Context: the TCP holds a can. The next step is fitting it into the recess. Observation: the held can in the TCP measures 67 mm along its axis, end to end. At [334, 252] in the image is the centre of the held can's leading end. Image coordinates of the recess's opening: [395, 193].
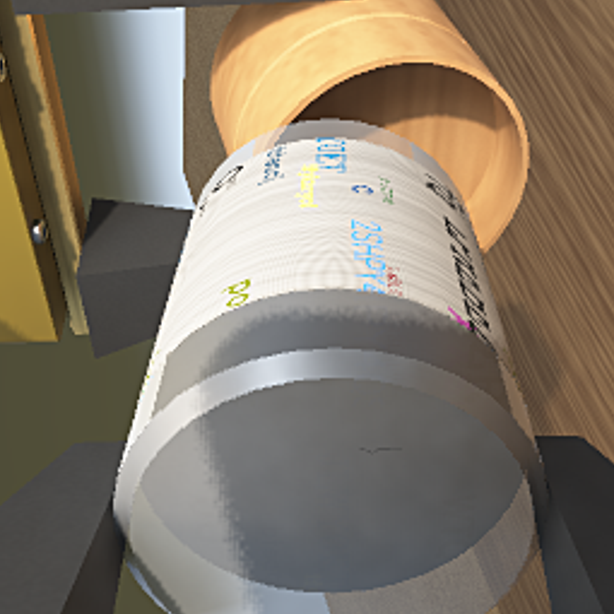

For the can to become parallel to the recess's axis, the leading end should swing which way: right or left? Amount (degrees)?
Left, 9°

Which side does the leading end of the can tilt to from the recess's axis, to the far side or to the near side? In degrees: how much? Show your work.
Leading end at [334, 252]
50 mm back along its center line: [335, 439]
If it were straight, that would be at [431, 478]
The difference has a component of 62.1 px to the near side
At about 4.66 px/mm, that's 62.1 / 4.66 = 13.3 mm
Its rear end leans asin(13.3 / 50) = 15° that way, so its leading end points to the far side
So: Far side, 15°

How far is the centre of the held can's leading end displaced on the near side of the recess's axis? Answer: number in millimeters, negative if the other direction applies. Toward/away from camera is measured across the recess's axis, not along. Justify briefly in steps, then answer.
Leading end at [334, 252], recess at [395, 193]
Gap along the axis ≈ 15.4 mm
Pushed straight in, it lands at [312, 200]
Its miss has a component of 30.3 px to the near side
Scale that way ≈ 4.43 px/mm
Offset = 30.3 / 4.43 = 6.8 mm
So: 6.8

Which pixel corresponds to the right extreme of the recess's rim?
[519, 132]

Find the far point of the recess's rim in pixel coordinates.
[434, 284]

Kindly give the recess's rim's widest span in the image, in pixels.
278 px

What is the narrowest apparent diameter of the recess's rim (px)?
221 px

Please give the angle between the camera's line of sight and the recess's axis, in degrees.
39°

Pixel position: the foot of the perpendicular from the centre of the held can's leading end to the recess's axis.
[421, 243]
